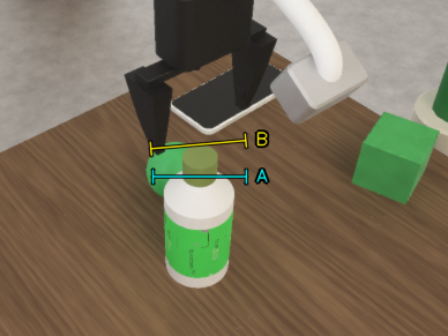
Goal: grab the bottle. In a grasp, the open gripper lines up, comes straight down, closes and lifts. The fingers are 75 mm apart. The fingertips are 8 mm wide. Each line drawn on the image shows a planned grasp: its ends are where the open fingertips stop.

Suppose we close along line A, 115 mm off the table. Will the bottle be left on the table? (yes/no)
no
